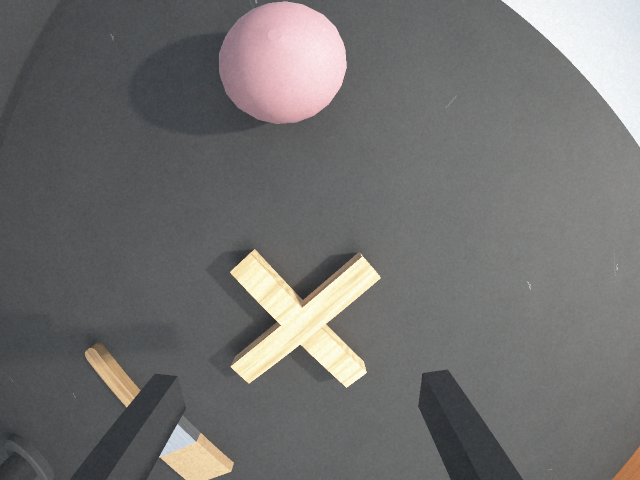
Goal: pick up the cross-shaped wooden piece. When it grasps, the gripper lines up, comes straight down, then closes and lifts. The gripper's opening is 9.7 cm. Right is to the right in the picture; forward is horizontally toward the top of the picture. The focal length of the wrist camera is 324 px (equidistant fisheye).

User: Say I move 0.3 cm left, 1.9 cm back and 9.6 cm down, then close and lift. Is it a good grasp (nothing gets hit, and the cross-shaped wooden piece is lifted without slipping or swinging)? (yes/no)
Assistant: yes

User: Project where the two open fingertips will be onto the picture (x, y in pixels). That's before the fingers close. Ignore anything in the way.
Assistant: (233, 336) and (372, 333)
